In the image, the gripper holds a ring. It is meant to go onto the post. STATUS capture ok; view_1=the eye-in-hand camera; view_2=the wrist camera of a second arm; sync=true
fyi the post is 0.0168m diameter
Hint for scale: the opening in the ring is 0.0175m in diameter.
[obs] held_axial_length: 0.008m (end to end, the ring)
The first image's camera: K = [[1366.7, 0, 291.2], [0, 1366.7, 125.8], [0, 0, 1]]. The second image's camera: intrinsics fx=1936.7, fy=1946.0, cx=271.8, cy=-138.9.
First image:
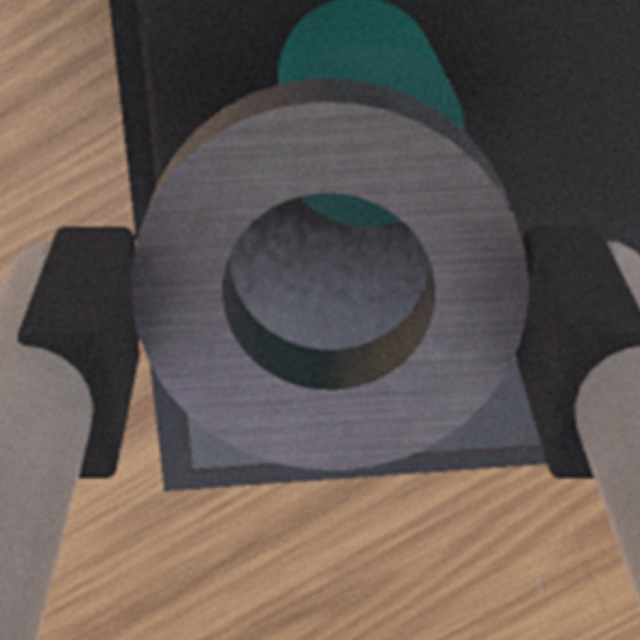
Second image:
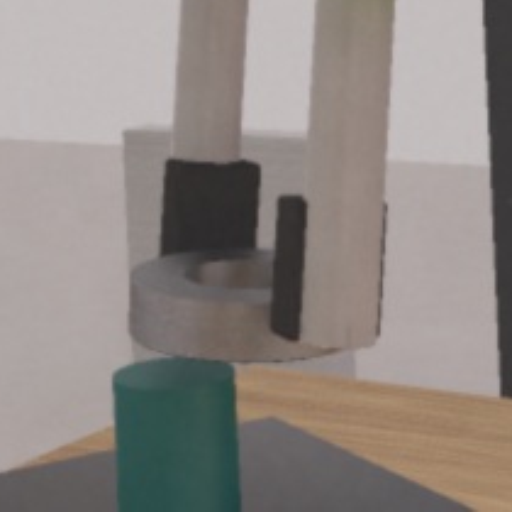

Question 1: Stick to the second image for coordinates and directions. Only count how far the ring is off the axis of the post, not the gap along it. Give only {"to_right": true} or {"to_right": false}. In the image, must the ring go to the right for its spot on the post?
{"to_right": false}
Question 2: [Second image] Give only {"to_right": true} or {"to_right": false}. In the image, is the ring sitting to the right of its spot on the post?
{"to_right": true}
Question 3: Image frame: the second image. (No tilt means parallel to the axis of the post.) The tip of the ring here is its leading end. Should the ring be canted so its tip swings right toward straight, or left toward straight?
Right
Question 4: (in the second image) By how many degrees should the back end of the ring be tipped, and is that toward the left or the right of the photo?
3°, toward the left.
